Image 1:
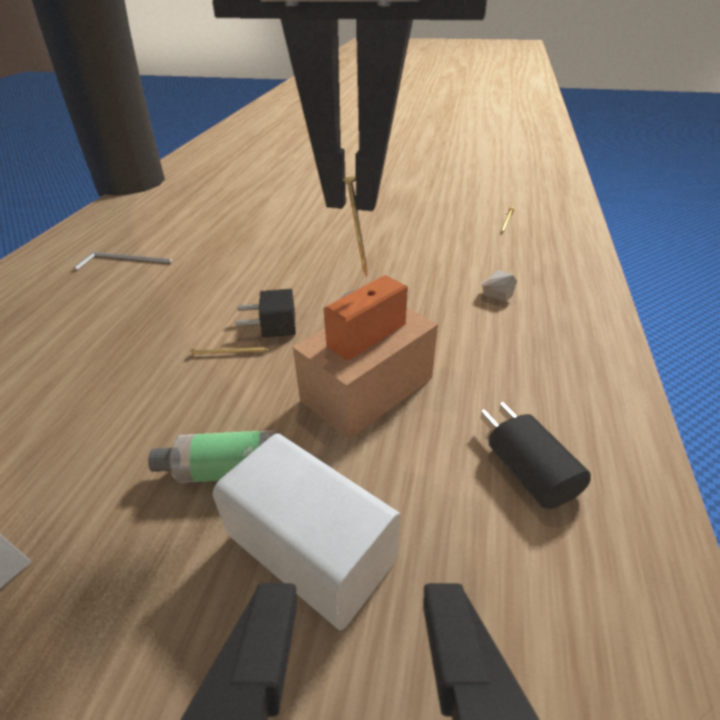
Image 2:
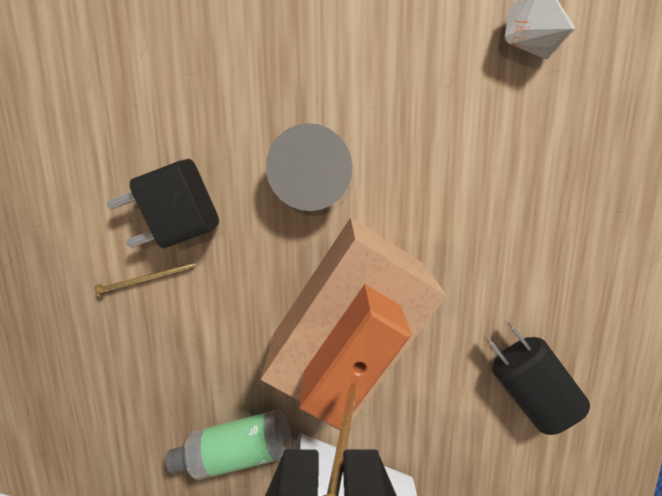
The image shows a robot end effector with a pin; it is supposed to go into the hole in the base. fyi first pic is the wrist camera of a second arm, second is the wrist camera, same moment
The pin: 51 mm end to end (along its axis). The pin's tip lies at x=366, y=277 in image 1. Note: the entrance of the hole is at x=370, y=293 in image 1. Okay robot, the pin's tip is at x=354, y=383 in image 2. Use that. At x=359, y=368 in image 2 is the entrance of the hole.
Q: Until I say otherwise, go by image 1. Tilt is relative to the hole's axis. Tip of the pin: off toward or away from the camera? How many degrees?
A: Toward, 3°

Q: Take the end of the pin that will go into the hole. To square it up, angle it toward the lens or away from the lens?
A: Away from the lens

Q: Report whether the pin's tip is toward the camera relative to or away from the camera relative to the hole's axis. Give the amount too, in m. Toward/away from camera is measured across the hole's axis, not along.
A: 0.0007 m away

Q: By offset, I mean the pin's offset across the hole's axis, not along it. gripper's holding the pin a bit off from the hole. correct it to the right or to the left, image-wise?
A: to the right

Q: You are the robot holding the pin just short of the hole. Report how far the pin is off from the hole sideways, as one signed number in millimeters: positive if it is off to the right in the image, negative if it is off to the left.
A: -2.3 mm

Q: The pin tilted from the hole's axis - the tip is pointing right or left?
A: right

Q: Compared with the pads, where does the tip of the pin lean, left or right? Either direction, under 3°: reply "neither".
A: right

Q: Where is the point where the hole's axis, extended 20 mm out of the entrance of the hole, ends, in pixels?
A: x=370, y=259

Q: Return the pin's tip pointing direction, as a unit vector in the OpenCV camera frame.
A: [0.16, 0.78, 0.60]

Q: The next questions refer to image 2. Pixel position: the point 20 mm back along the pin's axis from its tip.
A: x=346, y=420

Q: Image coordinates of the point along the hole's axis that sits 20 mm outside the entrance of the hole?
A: x=363, y=403

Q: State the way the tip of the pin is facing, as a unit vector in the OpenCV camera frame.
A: [0.15, -0.25, 0.96]

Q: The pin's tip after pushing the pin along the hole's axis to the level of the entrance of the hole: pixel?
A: x=352, y=368

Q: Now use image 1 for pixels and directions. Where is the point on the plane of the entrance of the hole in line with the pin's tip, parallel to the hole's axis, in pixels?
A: x=366, y=292
